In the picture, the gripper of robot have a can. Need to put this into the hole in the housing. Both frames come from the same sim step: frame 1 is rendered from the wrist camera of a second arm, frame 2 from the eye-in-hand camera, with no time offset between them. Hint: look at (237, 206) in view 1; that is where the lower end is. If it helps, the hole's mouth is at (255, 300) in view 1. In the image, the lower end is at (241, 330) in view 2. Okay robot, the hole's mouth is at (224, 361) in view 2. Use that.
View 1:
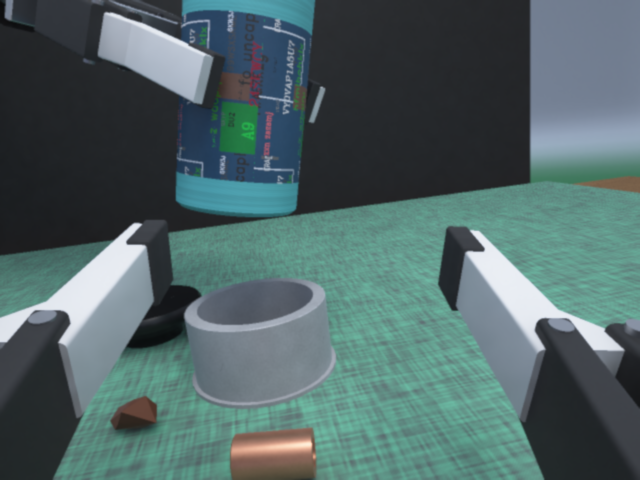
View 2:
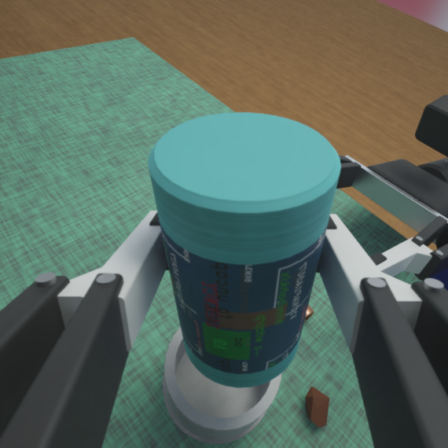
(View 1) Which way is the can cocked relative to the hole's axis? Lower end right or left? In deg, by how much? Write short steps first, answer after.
Lower end at (237, 206)
50 mm back along its center line: (243, 99)
If it were straight, that would be at (220, 98)
The difference has a component of 23.0 px right
At about 2.21 px/mm, that's 23.0 / 2.21 = 10.4 mm
Its rear end leans asin(10.4 / 50) = 12° that way, so its lower end points left
So: left, 12°
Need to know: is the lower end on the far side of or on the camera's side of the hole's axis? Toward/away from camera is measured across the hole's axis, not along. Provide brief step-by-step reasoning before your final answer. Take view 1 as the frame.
View 1: lower end at (237, 206), hole at (255, 300)
View 2: lower end at (241, 330), hole at (224, 361)
Let g be the gap along the axis, d the offset away from view 1's camera, and s the offset to the right in view 1
s ≈ -2.2 mm
In view 1 it looks 45.7 mm out along the axis: 0.94 g + 0.34 d = 45.7
In view 2 it looks 16.0 mm out along the axis: 0.31 g - 0.84 d + 0.44 s = 16.0
Solving: g = 49.3 mm, d = -2.0 mm
So: camera's side
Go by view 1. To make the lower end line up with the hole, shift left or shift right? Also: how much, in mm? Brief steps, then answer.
Lower end at (237, 206), hole at (255, 300)
Gap along the axis ≈ 49.3 mm
Pushed straight in, it lands at (251, 302)
Its miss has a component of 4.4 px left
Scale that way ≈ 1.99 px/mm
Offset = 4.4 / 1.99 = 2.2 mm
So: right, 2.2 mm
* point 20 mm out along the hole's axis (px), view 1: (250, 263)
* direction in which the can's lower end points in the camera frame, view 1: [-0.10, 0.97, 0.21]
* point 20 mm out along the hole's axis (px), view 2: (228, 350)
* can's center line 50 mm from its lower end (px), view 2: (243, 261)
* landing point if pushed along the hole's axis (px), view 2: (229, 361)
